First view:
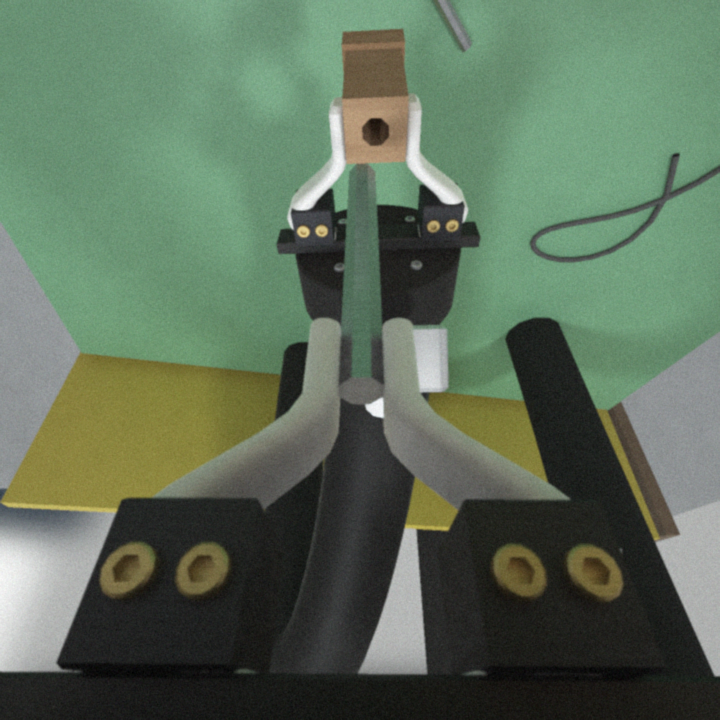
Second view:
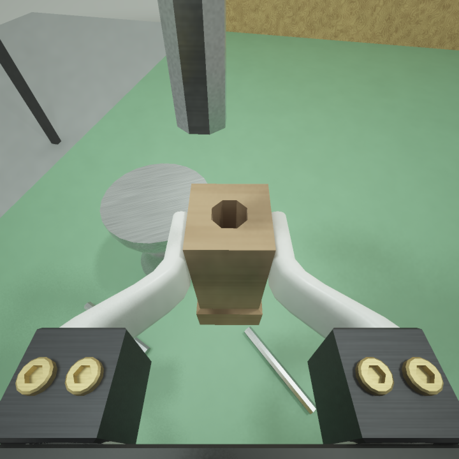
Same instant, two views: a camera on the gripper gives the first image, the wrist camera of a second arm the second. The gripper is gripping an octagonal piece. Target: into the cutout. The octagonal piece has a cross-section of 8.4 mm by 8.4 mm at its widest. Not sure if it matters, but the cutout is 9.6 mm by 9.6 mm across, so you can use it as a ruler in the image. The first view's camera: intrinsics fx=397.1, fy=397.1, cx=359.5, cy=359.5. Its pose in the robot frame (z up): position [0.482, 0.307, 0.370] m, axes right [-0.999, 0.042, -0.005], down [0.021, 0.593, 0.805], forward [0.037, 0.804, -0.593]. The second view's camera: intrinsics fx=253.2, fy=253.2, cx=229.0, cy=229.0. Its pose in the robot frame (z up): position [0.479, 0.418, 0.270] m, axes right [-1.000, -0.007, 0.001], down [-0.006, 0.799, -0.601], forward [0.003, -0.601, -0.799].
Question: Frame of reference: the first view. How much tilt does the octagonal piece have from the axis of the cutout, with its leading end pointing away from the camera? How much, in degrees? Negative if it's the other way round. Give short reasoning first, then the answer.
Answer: If it were straight, the octagonal piece would be seen about 30° from end-on
It's seen about 25° from end-on
Its back end leans 30 - 25 = 5° closer to the camera, so its leading end points farther from the camera
Answer: +5

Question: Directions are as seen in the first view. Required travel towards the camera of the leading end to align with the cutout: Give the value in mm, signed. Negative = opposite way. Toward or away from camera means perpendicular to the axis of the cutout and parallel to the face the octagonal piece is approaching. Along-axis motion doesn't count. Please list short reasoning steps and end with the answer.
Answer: The first view: leading end at (362, 176), cutout at (375, 132)
The second view: leading end at (202, 122), cutout at (229, 213)
Let g be the gap along the axis, d the offset away from the first view's camera, and s the offset to the right in the first view
s ≈ -4.8 mm
In the first view it looks 12.3 mm out along the axis: 0.43 g + 0.9 d + 0.03 s = 12.3
In the second view it looks 16.3 mm out along the axis: 0.63 g - 0.78 d - 0.01 s = 16.3
Solving: g = 27.0 mm, d = 0.9 mm
Answer: +0.9

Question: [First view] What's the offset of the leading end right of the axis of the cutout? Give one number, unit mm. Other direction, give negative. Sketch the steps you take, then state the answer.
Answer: Leading end at (362, 176), cutout at (375, 132)
Gap along the axis ≈ 26.9 mm
Pushed straight in, it lands at (362, 135)
Its miss has a component of 13.2 px left
Scale that way ≈ 2.76 px/mm
Offset = 13.2 / 2.76 = 4.8 mm
Answer: -4.8
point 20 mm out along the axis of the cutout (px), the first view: (376, 161)
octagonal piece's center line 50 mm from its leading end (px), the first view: (361, 271)
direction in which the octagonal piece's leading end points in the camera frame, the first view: [0.01, -0.76, 0.65]
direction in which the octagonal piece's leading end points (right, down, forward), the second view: [0.00, 0.66, 0.75]
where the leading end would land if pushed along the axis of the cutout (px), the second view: (211, 216)

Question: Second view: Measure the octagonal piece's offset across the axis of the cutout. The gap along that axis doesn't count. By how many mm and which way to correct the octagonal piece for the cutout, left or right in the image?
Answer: 4.9 mm right

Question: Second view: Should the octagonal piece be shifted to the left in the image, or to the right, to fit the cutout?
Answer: It should be shifted to the right.
